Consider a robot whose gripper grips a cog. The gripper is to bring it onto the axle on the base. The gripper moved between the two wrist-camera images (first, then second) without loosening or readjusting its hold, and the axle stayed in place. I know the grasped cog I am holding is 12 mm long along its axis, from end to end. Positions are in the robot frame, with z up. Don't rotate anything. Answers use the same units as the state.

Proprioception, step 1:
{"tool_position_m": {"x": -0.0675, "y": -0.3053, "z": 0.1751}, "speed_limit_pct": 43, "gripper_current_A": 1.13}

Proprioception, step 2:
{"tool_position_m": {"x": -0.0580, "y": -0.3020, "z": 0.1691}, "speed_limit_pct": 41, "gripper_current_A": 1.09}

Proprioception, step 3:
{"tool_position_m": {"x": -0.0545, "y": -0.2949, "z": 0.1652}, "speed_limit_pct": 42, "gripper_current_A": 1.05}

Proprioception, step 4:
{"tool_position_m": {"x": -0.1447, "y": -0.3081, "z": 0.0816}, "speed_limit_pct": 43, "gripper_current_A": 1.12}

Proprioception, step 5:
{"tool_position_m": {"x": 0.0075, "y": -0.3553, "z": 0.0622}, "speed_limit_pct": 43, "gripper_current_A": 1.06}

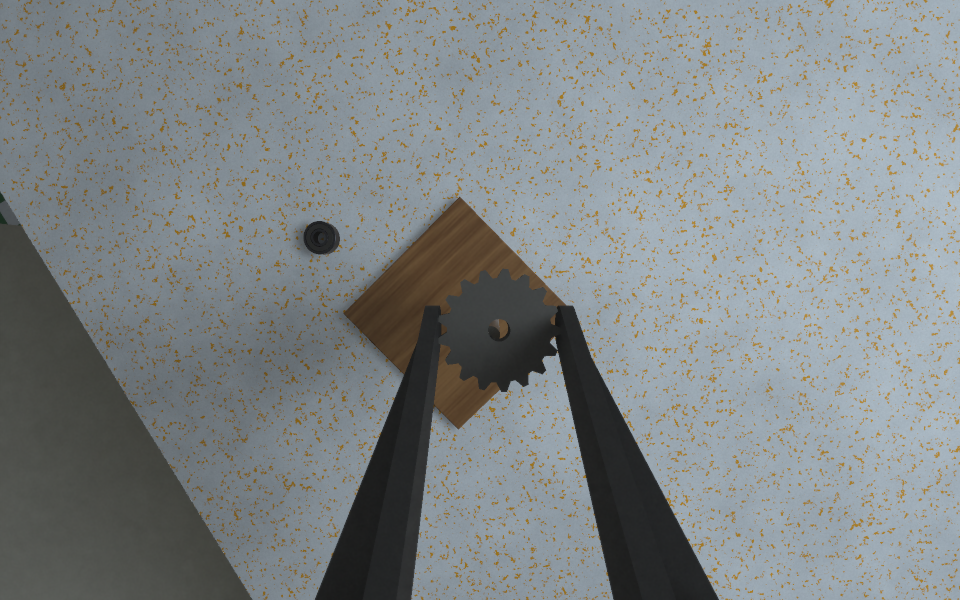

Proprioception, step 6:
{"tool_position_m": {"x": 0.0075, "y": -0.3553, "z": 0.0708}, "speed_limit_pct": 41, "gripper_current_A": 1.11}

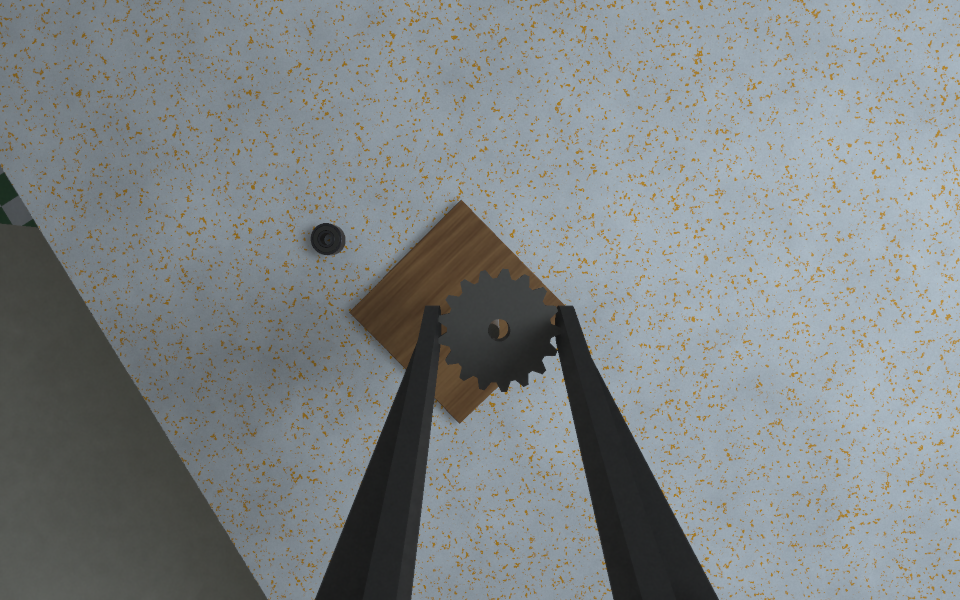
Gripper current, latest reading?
1.11 A
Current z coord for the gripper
0.0708 m
